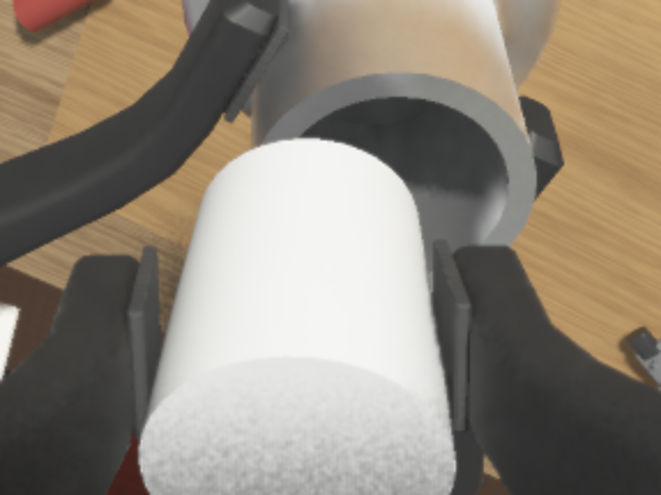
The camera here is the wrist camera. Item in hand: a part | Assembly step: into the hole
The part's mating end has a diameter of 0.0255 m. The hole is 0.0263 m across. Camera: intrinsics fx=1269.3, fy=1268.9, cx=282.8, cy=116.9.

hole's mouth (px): [392, 192]
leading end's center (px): [308, 227]
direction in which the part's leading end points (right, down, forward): [0.05, -0.58, 0.81]
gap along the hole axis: 9.7 mm
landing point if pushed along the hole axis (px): [307, 172]
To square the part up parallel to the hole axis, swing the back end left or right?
right
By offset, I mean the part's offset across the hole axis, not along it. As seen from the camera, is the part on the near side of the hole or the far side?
near
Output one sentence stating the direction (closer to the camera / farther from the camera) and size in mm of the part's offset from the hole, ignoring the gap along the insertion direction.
The part is 3.6 mm closer to the camera.
